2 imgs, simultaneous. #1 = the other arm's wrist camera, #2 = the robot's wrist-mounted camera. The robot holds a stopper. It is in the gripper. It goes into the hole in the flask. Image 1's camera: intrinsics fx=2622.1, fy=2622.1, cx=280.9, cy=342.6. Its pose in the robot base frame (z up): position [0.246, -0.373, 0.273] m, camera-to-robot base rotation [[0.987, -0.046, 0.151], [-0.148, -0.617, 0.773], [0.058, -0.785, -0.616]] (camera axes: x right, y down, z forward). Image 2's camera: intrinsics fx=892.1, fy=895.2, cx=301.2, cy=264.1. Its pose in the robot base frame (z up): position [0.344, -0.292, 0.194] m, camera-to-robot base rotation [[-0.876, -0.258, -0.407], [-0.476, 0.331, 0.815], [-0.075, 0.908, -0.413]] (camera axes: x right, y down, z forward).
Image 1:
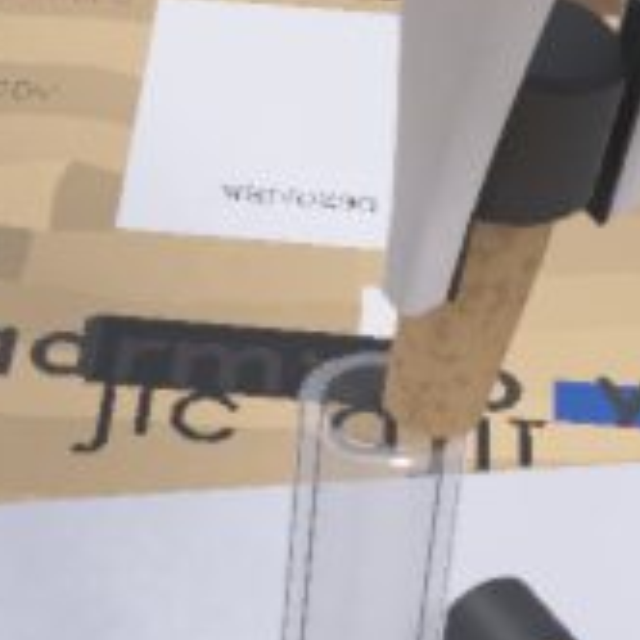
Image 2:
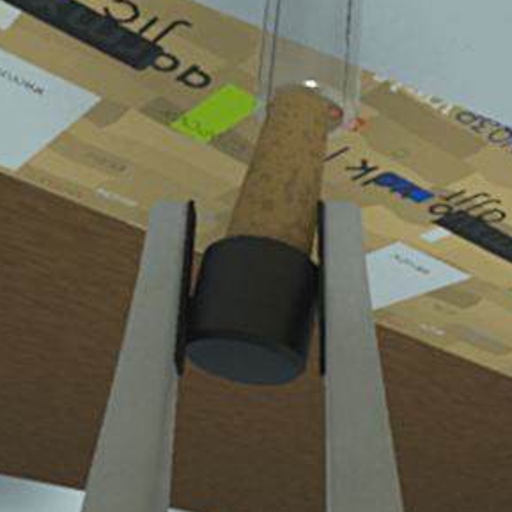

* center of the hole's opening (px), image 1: [385, 404]
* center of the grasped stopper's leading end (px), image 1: [432, 406]
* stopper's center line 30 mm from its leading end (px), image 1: [506, 136]
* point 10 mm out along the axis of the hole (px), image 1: [394, 320]
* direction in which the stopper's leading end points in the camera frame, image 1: [-0.18, 0.79, 0.59]
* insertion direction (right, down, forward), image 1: [-0.06, 0.79, 0.62]
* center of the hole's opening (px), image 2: [304, 115]
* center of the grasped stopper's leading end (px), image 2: [299, 112]
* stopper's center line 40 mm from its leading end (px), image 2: [241, 359]
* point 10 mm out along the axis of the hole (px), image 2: [299, 170]
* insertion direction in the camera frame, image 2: [0.08, -0.91, 0.41]
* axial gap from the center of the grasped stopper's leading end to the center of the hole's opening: 3.6 mm
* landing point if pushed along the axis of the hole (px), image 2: [301, 92]
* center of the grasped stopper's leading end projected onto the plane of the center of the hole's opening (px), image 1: [428, 436]
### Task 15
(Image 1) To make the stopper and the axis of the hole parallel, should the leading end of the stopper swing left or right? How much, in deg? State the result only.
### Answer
right, 6.8 deg
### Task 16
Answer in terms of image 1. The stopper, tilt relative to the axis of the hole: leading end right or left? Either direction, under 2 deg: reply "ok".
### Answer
left
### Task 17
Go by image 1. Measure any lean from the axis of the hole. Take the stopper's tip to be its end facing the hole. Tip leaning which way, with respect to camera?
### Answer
Toward the camera.
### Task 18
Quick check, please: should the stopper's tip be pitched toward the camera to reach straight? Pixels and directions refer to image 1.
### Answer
No
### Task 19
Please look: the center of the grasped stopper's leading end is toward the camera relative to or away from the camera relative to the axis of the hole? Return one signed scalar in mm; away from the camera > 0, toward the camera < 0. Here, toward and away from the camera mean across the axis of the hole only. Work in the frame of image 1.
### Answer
-4.0
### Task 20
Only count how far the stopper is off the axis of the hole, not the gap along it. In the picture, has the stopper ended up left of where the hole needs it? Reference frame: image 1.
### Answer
No
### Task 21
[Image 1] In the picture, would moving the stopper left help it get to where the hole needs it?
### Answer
Yes
